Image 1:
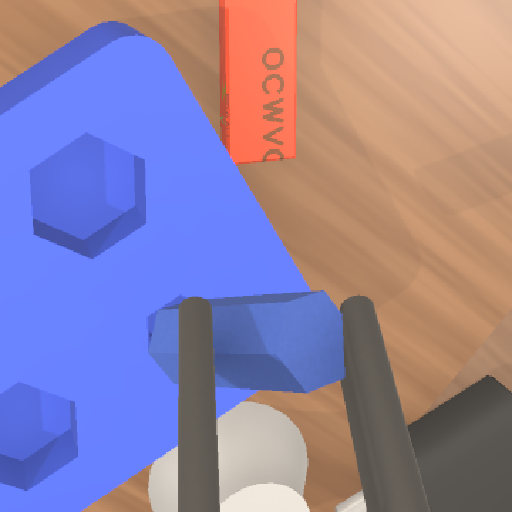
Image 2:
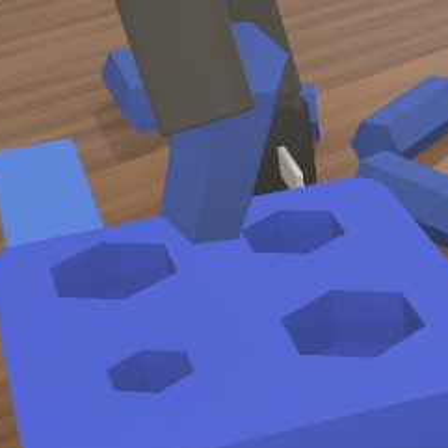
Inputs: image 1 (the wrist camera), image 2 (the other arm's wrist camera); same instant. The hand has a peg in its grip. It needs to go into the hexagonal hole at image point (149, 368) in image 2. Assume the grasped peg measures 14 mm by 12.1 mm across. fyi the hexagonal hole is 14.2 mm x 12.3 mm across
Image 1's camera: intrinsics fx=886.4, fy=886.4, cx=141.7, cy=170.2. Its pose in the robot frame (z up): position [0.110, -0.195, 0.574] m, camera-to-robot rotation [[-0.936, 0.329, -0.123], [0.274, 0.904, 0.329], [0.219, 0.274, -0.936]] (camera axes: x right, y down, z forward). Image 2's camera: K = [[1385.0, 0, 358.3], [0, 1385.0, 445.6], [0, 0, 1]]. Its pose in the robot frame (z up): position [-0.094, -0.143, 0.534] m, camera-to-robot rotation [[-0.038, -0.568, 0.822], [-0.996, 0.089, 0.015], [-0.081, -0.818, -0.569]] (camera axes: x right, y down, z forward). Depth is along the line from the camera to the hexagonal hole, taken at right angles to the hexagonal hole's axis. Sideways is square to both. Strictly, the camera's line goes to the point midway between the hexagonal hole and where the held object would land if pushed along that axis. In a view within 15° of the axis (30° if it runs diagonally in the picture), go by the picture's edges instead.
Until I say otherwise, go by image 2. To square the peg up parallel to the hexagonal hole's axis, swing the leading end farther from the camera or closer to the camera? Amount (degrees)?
closer, 29 degrees

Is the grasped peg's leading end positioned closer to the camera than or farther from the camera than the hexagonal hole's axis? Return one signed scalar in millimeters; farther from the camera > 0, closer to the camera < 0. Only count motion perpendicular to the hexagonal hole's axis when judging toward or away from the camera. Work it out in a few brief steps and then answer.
Image 2: leading end at (205, 208), hexagonal hole at (149, 368)
Image 1: leading end at (183, 341), hexagonal hole at (181, 330)
Let g be the gap along the axis, d the offset away from image 2's camera, and s the offset to the right in image 2
s ≈ 12.6 mm
In image 2 it looks 21.7 mm out along the axis: 0.86 g + 0.5 d - 0.02 s = 21.7
In image 1 it looks -0.6 mm across the axis (right is positive): -1.0 d + 0.05 s = -0.6
Solving: g = 24.8 mm, d = 1.2 mm
Answer: 1.2
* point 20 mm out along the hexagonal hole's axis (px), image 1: (211, 382)
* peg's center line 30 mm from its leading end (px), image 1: (308, 340)
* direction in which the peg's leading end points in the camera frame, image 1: [-0.52, 0.16, 0.84]
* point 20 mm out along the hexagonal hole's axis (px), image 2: (126, 254)
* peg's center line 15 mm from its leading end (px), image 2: (219, 142)
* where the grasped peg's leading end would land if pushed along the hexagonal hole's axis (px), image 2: (227, 351)
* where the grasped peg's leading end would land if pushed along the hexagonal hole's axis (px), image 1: (148, 281)
